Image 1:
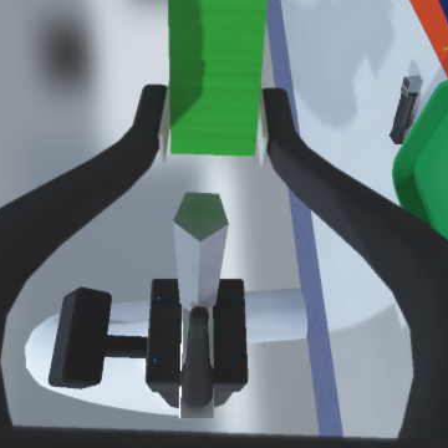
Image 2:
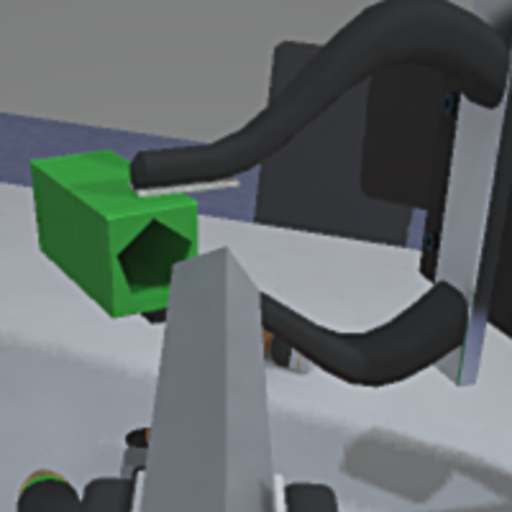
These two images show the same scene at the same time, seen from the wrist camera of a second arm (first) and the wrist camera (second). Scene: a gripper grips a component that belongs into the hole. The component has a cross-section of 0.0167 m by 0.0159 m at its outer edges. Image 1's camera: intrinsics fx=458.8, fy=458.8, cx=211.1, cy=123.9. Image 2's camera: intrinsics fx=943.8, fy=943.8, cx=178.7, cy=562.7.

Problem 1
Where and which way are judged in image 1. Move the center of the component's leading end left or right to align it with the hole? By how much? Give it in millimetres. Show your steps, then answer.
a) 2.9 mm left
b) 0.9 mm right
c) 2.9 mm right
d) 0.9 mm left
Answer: Tip at (201, 214), hole at (213, 136)
Gap along the axis ≈ 26.9 mm
Pushed straight in, it lands at (202, 135)
Its miss has a component of 10.6 px left
Scale that way ≈ 3.65 px/mm
Offset = 10.6 / 3.65 = 2.9 mm
=> c
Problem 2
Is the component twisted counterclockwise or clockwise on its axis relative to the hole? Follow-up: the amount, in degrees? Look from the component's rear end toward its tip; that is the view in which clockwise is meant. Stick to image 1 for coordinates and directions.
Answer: 18° clockwise
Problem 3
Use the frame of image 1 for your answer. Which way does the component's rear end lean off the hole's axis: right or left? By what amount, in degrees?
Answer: 1° left
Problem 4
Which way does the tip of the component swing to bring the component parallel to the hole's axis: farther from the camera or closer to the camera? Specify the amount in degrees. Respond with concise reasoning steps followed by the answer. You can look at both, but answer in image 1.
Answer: Tip at (201, 214)
50 mm back along its center line: (199, 267)
If it were straight, that would be at (199, 327)
The difference has a component of 49.4 px farther from the camera
At about 2.14 px/mm, that's 49.4 / 2.14 = 23.1 mm
Its rear end leans asin(23.1 / 50) = 28° that way, so its tip points closer to the camera
=> 28° farther
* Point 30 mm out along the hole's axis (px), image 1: (210, 222)
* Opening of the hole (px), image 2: (155, 261)
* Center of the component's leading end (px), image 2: (212, 290)
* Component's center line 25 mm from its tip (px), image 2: (210, 344)
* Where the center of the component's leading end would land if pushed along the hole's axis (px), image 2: (154, 248)
